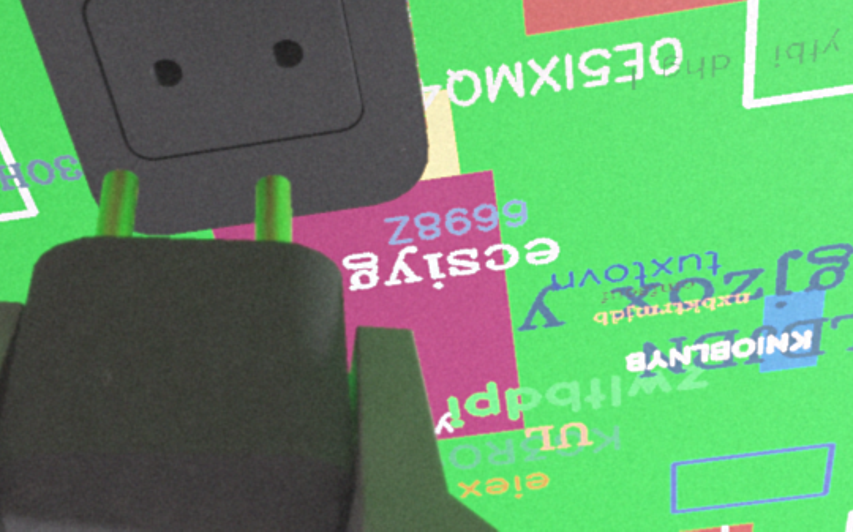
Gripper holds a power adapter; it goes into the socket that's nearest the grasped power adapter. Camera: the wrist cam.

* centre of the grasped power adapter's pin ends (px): (198, 181)
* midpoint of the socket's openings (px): (226, 63)
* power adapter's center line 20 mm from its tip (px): (188, 314)
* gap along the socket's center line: 32 mm
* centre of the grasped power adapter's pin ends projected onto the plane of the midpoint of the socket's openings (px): (221, 56)

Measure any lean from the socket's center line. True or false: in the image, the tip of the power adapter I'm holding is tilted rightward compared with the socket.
False

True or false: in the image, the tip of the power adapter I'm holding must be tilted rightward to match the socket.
True

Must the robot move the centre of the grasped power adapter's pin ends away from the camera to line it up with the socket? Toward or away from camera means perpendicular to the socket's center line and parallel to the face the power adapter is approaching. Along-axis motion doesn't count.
yes

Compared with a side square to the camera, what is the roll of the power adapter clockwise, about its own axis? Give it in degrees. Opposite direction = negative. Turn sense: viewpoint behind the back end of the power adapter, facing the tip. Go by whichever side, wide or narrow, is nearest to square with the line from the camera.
-1.8

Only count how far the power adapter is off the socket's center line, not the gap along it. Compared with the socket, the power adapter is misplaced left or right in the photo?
Left

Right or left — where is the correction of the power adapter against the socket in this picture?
Right

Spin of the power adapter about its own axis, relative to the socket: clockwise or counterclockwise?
clockwise

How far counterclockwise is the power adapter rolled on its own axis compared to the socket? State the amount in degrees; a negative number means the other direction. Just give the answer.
-15.8

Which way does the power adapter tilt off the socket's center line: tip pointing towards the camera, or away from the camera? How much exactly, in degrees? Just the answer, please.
10.7 degrees towards
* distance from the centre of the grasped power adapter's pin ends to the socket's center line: 1 mm
